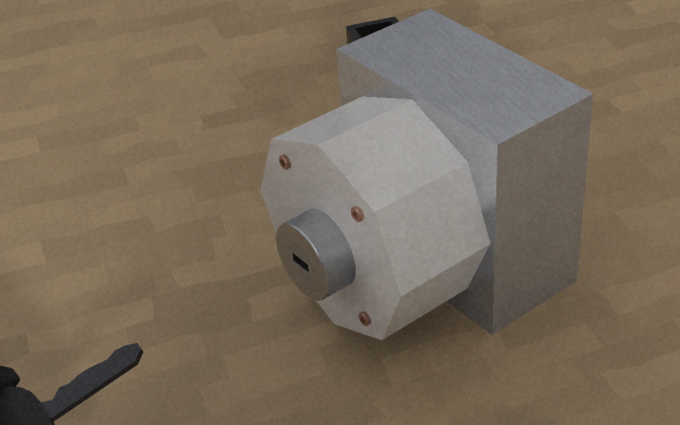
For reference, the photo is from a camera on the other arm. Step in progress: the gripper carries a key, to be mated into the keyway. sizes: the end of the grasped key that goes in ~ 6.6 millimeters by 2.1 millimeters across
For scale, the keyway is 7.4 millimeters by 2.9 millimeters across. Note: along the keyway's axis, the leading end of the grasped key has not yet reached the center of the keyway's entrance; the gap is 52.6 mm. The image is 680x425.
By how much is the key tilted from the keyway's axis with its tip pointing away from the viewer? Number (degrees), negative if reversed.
-16
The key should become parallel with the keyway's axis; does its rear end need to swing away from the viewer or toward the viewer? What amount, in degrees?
16° toward
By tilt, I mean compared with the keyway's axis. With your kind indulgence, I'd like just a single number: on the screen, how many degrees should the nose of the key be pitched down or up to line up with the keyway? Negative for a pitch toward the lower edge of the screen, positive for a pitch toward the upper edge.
-6°
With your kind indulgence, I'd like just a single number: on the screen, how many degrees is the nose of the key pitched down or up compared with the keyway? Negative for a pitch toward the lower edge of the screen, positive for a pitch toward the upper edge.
+6°
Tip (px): (140, 347)
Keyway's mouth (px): (300, 262)
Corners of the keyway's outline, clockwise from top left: (292, 252), (308, 264), (309, 272), (293, 260)
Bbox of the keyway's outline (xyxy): [292, 252, 309, 272]
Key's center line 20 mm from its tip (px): (74, 391)
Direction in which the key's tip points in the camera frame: [0.80, -0.56, 0.22]
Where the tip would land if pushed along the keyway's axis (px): (300, 260)
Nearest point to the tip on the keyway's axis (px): (140, 349)
